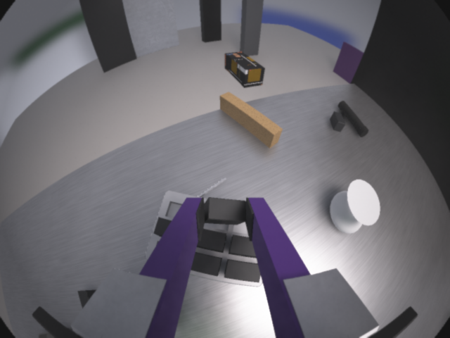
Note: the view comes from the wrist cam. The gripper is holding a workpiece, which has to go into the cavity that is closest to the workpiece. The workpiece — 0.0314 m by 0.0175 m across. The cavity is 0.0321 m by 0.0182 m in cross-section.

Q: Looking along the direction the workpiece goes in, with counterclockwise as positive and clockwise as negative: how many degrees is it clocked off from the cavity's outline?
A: 11°
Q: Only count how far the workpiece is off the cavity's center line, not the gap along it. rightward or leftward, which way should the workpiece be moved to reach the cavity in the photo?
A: leftward
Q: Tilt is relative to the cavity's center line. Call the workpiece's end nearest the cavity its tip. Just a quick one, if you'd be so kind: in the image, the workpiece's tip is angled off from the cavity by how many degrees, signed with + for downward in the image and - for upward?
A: -4°
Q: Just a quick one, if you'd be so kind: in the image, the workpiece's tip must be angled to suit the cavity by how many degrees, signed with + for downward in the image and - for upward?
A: +4°
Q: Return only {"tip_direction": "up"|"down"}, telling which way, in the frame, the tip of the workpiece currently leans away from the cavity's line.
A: {"tip_direction": "up"}
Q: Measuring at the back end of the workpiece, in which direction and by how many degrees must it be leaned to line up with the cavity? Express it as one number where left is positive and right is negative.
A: +17°
